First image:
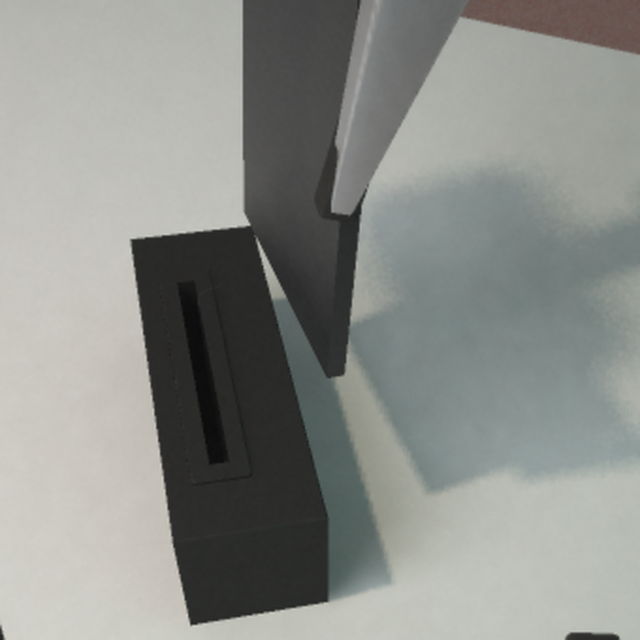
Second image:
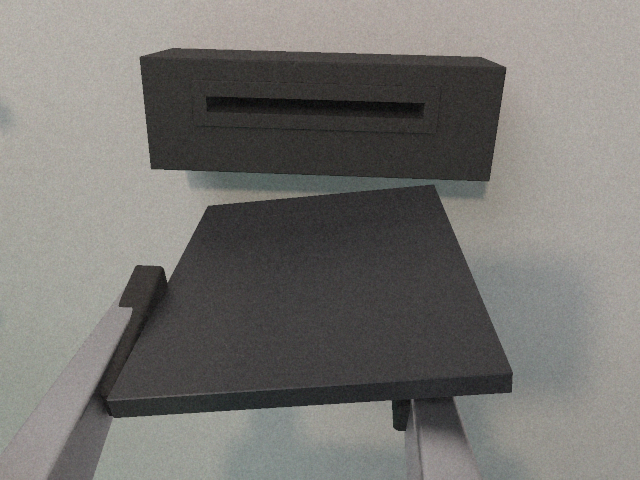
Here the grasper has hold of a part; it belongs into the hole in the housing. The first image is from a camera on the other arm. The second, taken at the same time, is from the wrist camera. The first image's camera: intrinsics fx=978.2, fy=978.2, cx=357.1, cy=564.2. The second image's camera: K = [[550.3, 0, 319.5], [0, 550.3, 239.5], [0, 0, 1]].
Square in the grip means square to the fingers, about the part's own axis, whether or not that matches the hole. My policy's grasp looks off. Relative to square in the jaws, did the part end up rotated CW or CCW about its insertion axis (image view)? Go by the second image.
CCW
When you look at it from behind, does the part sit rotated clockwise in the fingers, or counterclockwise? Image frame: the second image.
counterclockwise
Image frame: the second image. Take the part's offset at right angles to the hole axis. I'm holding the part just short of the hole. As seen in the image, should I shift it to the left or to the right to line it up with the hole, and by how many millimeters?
To the left, 2.6 mm
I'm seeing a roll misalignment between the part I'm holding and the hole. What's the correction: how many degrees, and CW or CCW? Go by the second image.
8° CW
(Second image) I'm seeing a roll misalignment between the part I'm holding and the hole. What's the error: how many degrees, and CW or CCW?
8° CCW
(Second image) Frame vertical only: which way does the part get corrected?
Toward the top
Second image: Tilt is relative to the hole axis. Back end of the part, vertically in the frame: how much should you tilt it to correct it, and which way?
4°, up
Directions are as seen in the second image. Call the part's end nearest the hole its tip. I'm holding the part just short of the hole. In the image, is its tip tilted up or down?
Up
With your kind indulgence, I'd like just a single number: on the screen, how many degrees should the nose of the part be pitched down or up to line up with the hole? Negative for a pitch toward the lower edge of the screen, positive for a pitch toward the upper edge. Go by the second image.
-4°
